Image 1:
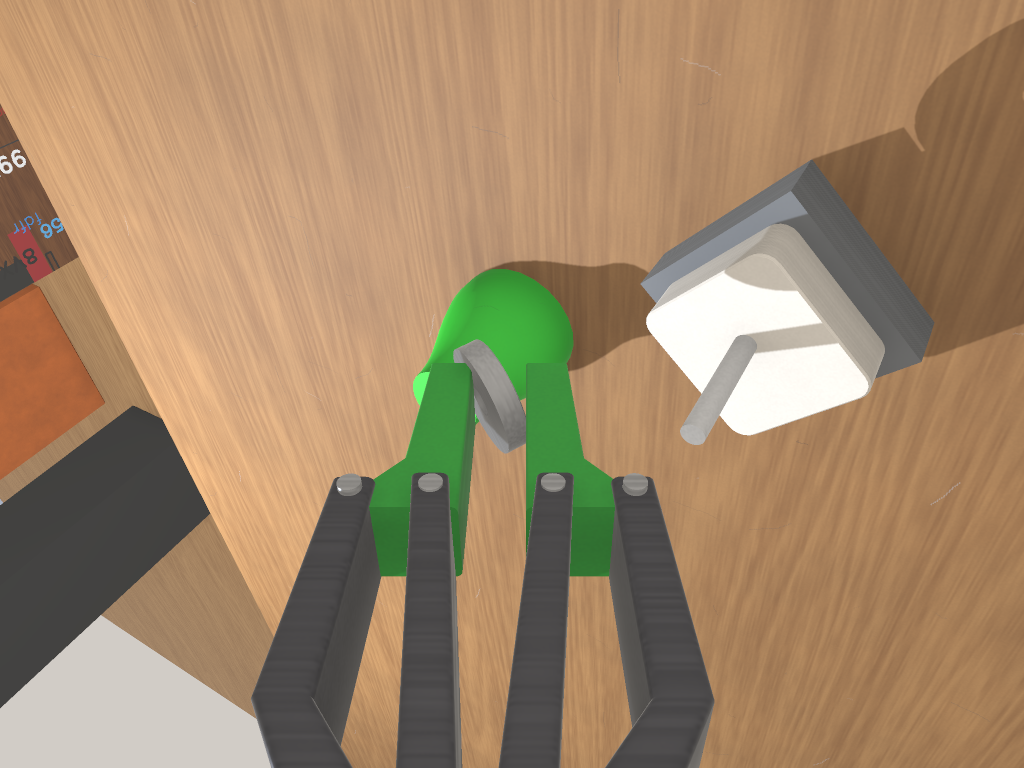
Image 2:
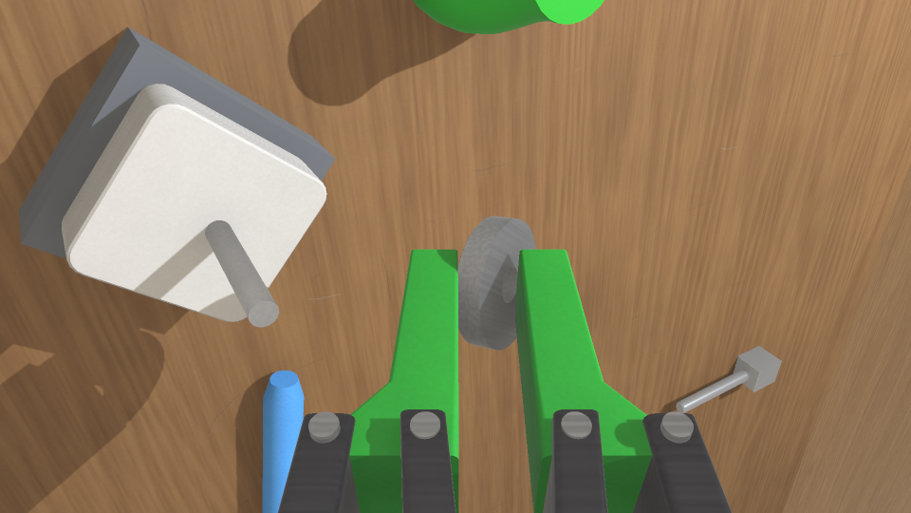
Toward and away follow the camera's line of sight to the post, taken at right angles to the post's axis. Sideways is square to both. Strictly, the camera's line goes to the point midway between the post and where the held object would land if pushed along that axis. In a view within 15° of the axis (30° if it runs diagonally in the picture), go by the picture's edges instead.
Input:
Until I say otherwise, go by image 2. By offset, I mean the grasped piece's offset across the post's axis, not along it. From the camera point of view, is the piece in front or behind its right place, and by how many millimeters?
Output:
Behind, 21.7 mm

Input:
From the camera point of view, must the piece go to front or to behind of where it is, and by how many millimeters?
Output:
To front, 21.7 mm

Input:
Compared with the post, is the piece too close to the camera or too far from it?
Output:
Too far

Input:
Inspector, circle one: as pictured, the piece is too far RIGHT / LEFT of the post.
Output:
Right

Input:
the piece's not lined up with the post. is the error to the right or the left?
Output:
to the right

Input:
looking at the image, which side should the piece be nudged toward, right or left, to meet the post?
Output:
left

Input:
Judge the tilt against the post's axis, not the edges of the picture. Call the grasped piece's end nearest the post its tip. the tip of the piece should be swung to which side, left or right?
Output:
right
